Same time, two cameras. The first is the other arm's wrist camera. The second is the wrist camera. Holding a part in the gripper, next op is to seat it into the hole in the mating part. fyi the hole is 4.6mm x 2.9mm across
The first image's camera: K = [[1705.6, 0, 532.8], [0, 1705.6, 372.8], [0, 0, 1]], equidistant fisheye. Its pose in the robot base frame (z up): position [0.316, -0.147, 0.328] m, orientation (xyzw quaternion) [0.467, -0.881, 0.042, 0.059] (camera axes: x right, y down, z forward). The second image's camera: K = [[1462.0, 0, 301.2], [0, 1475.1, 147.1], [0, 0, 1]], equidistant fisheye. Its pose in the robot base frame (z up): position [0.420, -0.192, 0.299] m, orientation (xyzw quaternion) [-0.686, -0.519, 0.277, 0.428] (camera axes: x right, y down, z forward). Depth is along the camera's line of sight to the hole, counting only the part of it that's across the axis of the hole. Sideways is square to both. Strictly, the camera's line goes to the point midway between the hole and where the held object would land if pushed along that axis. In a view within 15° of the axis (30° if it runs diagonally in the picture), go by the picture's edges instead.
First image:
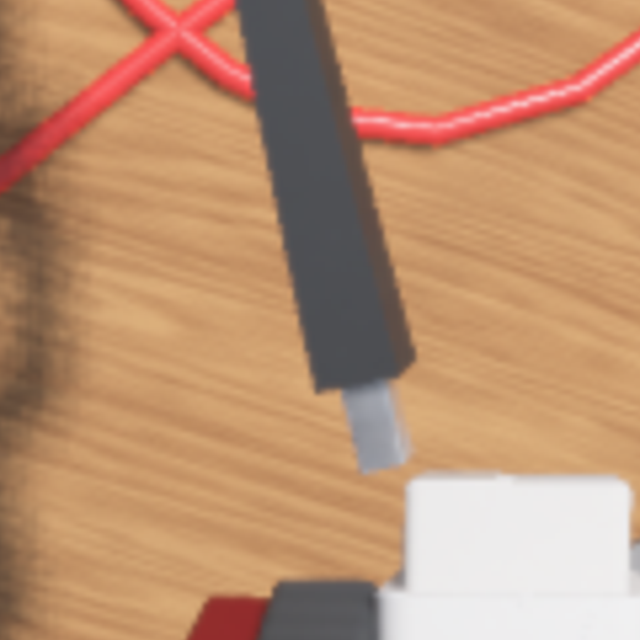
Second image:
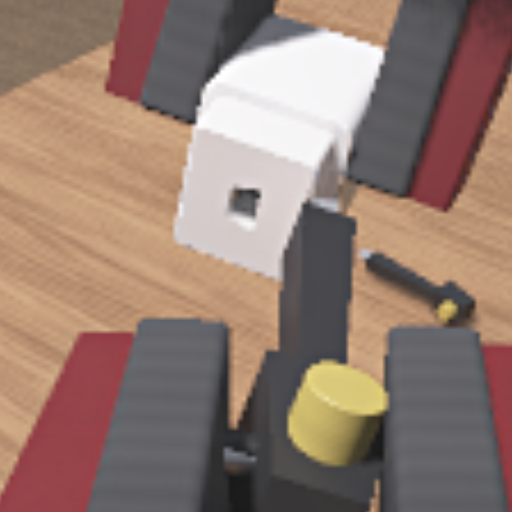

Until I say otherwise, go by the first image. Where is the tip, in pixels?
(388, 462)
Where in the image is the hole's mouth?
(519, 477)
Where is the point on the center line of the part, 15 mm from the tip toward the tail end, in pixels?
(328, 213)
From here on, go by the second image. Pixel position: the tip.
(319, 216)
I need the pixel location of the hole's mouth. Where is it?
(242, 205)
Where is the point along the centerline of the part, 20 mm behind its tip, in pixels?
(314, 314)
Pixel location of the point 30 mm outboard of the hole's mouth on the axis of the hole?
(119, 386)
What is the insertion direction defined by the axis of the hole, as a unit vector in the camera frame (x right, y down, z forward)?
[0.30, -0.45, 0.84]
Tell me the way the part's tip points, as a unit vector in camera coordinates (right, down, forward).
[0.03, -0.35, 0.93]
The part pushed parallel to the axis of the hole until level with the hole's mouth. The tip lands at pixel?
(321, 212)
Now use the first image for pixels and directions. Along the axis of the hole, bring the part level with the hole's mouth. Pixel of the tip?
(388, 476)
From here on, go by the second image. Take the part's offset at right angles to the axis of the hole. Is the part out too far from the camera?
No
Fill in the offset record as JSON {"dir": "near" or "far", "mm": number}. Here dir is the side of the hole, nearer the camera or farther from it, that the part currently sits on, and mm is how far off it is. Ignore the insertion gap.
{"dir": "near", "mm": 4}
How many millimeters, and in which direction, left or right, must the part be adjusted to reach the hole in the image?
7 mm, left
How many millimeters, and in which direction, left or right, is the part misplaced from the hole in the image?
7 mm, right
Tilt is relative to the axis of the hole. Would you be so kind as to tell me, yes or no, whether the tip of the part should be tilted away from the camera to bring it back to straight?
No
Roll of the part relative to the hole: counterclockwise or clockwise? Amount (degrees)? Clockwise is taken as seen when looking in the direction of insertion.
Unclear from this view: probably between 24° clockwise and 5° counterclockwise. I'd look again from closer, or from another side.
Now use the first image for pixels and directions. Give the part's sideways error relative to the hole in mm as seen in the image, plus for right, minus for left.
-8 mm
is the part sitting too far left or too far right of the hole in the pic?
too far left
